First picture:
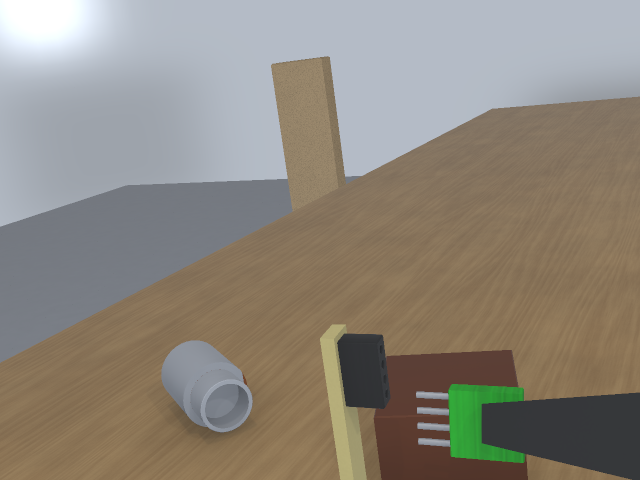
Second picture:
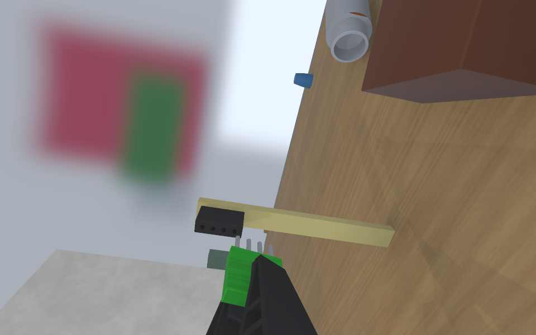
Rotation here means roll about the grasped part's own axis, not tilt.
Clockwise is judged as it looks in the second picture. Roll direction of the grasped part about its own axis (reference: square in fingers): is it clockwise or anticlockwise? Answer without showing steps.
Anticlockwise
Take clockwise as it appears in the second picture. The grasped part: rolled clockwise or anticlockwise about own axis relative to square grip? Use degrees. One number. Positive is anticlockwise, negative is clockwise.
18.7
